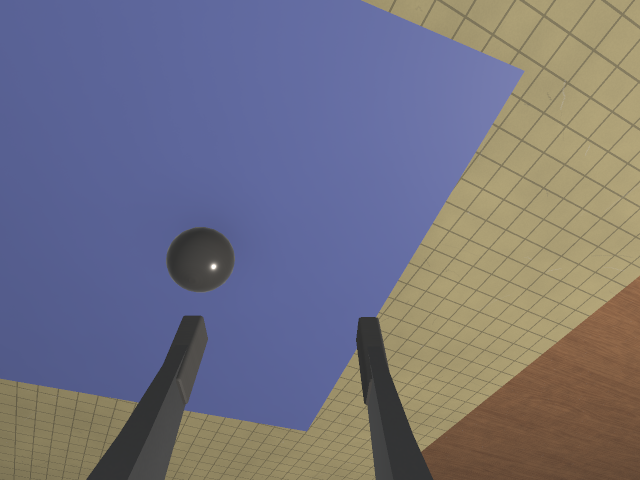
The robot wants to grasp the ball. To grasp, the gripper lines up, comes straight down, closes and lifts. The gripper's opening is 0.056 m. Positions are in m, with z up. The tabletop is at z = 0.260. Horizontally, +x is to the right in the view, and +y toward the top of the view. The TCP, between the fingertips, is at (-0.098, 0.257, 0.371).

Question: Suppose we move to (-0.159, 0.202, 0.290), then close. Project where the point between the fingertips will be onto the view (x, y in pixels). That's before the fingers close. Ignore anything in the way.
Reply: (202, 293)

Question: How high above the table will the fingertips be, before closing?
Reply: 0.030 m

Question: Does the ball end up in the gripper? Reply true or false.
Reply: false

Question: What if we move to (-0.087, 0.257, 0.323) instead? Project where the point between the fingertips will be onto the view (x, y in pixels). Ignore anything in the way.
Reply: (311, 253)

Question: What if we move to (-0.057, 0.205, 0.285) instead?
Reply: (359, 283)

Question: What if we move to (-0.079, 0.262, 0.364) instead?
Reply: (331, 303)
